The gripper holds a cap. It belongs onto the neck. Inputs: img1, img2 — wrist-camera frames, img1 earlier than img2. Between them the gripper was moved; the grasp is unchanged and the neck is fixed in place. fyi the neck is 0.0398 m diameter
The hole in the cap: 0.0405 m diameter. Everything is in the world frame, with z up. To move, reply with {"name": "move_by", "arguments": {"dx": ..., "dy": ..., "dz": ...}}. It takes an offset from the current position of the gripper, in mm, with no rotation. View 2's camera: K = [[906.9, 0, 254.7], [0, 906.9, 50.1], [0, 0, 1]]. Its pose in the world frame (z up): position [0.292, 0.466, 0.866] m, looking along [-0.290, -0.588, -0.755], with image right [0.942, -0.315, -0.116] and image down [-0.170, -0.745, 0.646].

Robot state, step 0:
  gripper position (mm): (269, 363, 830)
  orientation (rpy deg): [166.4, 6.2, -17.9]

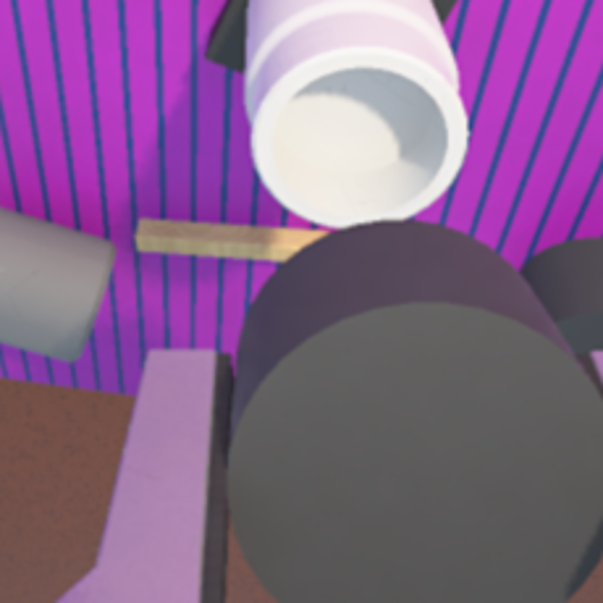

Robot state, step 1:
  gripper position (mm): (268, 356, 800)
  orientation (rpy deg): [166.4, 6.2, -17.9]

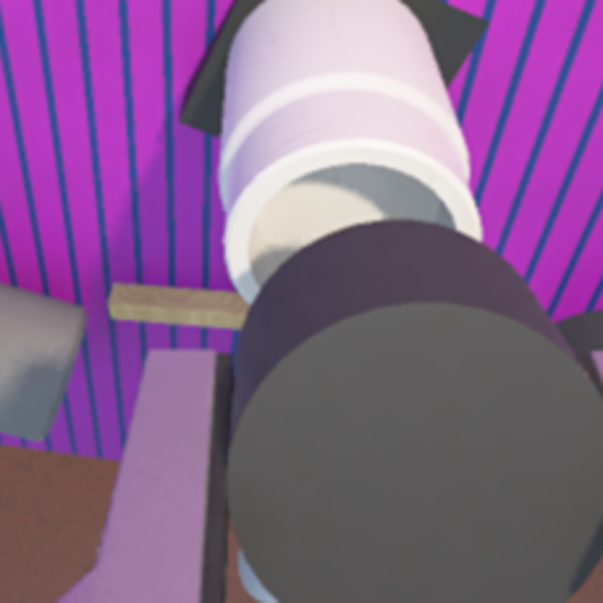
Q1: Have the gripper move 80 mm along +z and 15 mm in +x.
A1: {"name": "move_by", "arguments": {"dx": 15, "dy": 0, "dz": 80}}
